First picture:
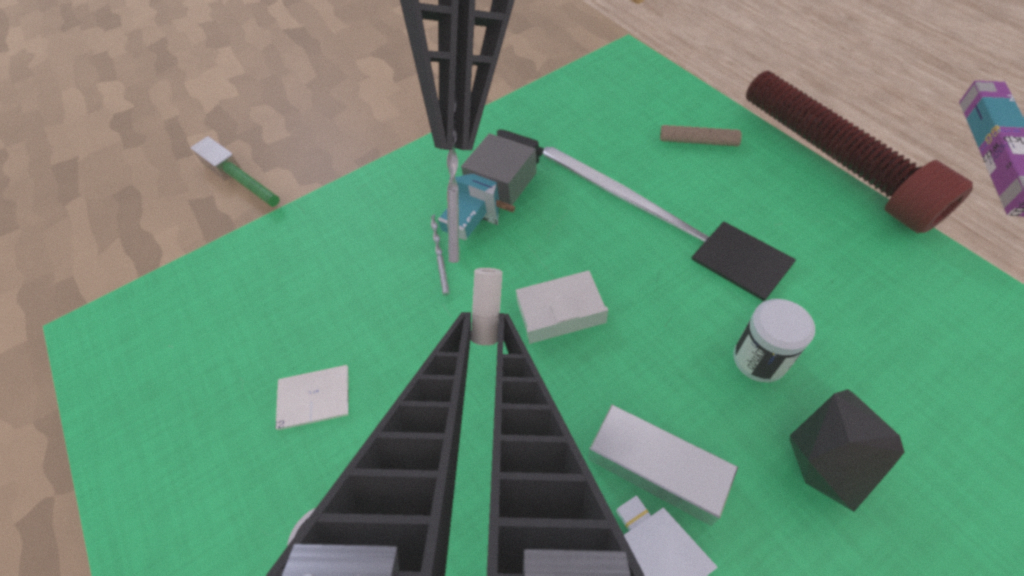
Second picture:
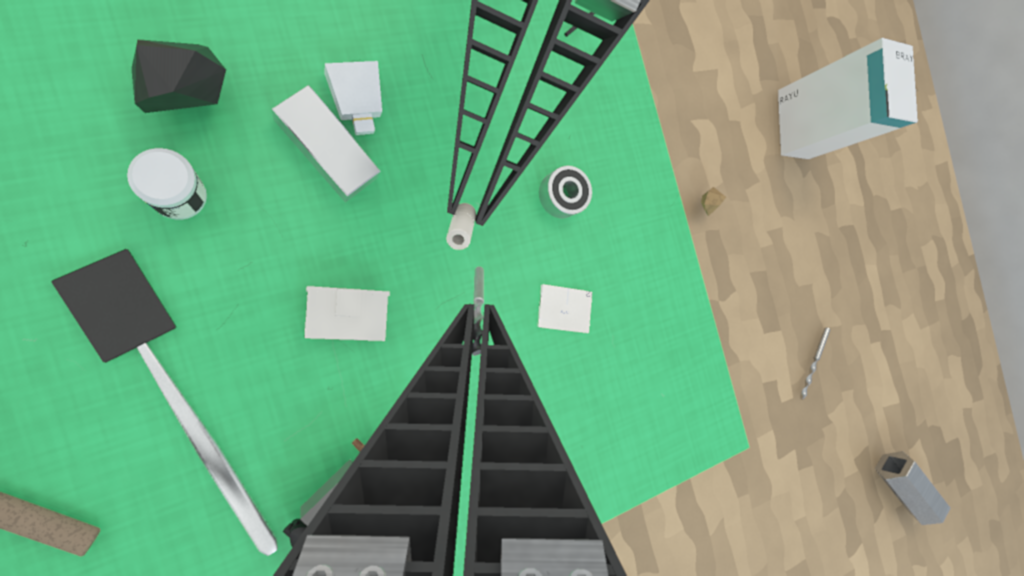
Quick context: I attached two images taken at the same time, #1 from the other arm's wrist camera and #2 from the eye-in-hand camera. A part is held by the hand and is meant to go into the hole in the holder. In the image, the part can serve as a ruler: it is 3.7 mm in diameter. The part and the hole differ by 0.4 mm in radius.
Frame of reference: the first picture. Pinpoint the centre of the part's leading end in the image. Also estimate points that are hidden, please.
(453, 261)
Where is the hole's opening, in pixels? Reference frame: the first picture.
(488, 270)
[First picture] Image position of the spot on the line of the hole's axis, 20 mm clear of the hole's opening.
(492, 207)
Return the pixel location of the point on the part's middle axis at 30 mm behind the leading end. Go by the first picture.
(452, 171)
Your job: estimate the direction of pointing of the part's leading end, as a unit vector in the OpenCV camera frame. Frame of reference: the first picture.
[-0.02, 0.95, 0.31]
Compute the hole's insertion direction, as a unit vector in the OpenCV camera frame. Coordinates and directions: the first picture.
[-0.07, 0.97, 0.23]
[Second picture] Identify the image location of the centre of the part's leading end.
(479, 270)
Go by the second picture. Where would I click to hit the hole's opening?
(458, 239)
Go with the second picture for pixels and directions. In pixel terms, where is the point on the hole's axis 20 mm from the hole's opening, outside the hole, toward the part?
(451, 267)
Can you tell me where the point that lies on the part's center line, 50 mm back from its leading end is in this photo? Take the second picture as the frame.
(477, 346)
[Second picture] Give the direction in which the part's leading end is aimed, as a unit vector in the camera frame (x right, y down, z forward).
[-0.04, -0.50, 0.87]
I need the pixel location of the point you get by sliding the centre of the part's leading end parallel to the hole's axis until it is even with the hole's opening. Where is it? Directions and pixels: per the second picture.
(479, 269)
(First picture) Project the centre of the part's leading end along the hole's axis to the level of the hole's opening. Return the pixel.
(453, 262)
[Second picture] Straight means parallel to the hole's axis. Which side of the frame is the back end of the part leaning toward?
Right
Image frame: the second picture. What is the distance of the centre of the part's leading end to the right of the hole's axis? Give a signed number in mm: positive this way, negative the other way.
10.2
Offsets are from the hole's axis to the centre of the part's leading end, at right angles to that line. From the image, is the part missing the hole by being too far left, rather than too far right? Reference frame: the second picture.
No
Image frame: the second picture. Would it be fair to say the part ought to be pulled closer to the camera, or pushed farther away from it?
pulled
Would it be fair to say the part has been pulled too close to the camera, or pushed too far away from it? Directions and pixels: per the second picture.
pushed
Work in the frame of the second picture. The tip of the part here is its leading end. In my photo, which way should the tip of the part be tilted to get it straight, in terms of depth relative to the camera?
Toward the camera
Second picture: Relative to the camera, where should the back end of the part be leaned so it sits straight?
Away from the camera
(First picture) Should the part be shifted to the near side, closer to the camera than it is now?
Yes
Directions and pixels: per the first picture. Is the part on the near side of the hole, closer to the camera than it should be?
No
